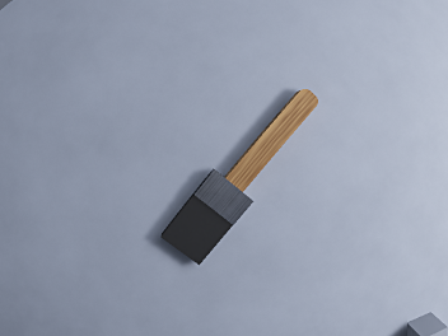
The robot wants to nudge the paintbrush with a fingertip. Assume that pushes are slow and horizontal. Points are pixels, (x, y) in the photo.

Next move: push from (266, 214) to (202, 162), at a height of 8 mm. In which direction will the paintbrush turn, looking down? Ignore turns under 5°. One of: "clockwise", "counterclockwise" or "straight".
clockwise
